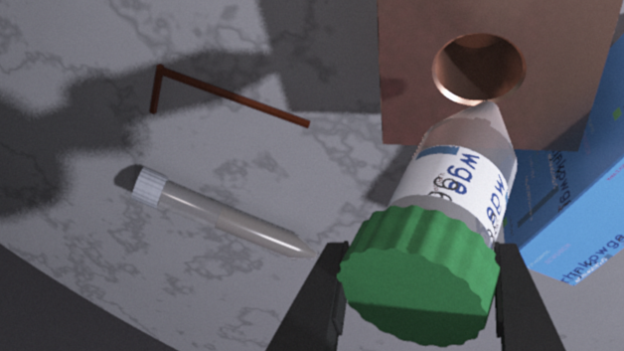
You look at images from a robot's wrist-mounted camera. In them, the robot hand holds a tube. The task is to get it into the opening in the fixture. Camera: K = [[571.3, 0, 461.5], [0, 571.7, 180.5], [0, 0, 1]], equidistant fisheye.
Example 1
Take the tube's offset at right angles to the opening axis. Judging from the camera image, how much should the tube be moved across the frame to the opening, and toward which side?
1.6 mm toward the left
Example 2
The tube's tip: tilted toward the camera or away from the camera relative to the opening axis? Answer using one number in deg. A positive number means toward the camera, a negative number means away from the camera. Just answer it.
-10
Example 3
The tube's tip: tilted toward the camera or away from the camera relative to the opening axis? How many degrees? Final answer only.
10° away
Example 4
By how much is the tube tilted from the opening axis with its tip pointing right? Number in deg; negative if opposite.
+15
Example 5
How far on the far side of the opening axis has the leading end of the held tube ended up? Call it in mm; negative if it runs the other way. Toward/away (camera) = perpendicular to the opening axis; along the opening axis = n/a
-2.2
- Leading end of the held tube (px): (488, 109)
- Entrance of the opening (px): (479, 71)
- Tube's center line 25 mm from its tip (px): (460, 178)
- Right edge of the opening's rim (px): (523, 68)
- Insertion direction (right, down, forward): [-0.01, -0.77, 0.64]
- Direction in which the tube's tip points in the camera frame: [0.26, -0.64, 0.72]
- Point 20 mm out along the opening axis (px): (482, 125)
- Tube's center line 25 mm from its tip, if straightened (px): (493, 193)
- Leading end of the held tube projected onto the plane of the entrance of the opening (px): (485, 64)
